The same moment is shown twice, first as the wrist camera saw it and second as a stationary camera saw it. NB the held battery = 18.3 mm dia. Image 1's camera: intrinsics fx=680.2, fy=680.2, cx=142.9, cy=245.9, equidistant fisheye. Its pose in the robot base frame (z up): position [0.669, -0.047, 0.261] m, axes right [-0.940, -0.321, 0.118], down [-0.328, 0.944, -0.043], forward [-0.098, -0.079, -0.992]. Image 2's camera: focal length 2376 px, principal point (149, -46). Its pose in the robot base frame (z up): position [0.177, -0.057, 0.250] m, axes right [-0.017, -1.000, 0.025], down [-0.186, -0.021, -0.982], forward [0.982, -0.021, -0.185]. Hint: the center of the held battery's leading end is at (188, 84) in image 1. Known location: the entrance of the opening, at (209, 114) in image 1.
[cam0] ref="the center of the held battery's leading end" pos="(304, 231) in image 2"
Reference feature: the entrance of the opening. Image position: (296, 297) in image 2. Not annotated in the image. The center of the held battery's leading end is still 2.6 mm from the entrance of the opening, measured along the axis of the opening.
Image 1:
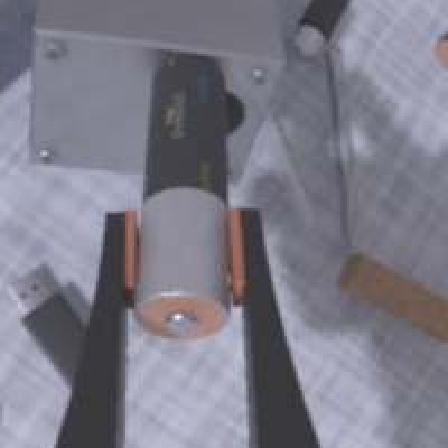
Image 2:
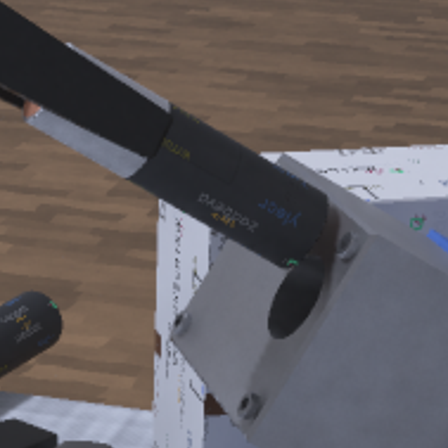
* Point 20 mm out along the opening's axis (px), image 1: (213, 172)
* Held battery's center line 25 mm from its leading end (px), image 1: (186, 159)
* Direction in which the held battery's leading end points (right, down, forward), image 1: [0.06, -0.82, 0.57]
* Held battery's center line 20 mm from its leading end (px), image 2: (226, 186)
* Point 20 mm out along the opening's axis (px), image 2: (218, 253)
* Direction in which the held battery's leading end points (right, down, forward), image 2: [0.82, 0.50, 0.27]
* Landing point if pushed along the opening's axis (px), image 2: (314, 237)
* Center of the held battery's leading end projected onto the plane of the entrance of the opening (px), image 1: (188, 77)
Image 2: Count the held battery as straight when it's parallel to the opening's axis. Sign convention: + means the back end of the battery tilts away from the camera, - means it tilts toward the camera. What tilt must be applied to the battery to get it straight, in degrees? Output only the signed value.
-3
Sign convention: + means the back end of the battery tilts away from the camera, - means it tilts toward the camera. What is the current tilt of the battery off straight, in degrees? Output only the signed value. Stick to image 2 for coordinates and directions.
+3
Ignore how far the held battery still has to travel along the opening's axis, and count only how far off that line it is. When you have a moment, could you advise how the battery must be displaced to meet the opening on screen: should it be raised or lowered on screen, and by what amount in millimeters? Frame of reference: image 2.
Lowered, 13 mm
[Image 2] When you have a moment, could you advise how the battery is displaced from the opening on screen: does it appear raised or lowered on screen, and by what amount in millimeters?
Raised, 13 mm
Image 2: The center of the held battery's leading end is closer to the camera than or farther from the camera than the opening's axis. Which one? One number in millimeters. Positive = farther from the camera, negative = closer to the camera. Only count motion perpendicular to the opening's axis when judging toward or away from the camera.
7
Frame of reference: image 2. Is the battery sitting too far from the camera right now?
Yes
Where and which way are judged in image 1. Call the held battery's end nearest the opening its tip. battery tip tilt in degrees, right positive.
3
